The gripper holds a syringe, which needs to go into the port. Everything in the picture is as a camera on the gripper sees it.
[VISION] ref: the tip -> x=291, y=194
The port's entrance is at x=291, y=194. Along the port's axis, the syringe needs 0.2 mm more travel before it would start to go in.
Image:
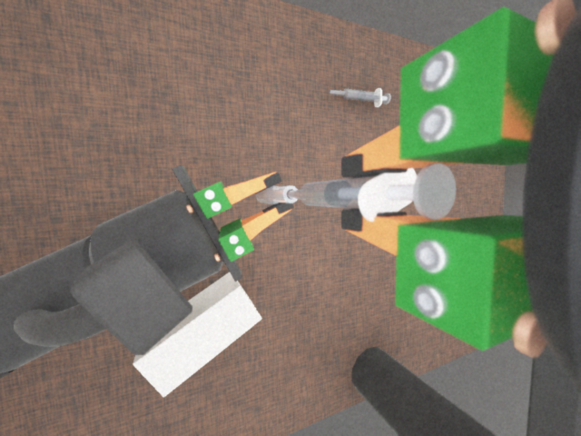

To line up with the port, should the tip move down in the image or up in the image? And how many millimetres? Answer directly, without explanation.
0 mm
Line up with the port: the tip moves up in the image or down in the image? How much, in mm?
0 mm
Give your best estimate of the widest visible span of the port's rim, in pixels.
11 px
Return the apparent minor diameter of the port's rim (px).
10 px
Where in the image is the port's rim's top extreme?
x=291, y=188
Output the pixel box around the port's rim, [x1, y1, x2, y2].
[286, 188, 296, 199]
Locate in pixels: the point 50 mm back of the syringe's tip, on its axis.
x=339, y=193
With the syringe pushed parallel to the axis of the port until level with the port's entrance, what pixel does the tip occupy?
x=291, y=194
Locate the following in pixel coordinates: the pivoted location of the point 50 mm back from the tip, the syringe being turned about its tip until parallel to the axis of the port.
x=339, y=193
